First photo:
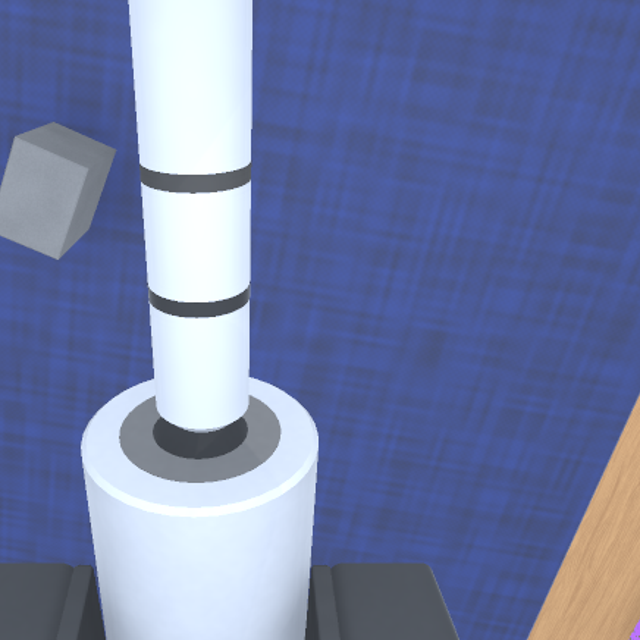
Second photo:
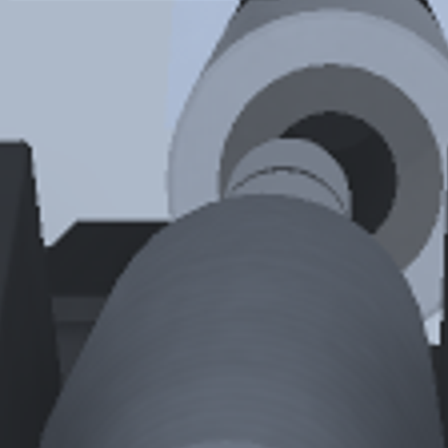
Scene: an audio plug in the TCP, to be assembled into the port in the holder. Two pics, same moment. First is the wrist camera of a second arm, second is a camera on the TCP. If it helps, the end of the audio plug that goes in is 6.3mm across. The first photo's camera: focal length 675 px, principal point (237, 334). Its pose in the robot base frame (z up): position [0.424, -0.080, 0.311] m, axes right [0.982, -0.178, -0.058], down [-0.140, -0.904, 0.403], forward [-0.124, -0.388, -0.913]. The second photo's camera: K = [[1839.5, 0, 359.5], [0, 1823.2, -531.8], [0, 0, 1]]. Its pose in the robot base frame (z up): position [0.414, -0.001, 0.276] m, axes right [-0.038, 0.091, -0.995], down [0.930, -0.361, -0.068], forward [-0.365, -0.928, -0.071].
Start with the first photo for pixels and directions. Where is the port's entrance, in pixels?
(200, 429)

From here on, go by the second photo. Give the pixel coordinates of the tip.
(288, 199)

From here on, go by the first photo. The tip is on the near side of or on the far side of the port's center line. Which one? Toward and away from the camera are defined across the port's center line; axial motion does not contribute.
Near side

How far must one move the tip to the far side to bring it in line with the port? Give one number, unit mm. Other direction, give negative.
2.2

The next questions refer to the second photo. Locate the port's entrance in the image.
(330, 180)

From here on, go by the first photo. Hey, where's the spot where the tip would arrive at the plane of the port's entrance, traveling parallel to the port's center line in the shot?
(204, 447)

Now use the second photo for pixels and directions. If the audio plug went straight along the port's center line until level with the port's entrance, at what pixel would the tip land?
(290, 187)

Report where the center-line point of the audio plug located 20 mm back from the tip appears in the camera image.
(272, 298)

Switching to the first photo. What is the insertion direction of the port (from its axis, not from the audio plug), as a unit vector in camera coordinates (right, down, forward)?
[0.00, 0.88, 0.47]

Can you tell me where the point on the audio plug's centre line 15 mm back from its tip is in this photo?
(196, 202)

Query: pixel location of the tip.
(203, 413)

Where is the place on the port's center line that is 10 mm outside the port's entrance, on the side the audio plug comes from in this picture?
(196, 308)

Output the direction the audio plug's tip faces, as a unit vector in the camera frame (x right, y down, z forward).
[0.00, 0.88, 0.47]

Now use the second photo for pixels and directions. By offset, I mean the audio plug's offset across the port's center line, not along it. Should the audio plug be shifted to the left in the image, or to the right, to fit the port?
It should be shifted to the right.

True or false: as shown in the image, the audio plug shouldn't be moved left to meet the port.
True
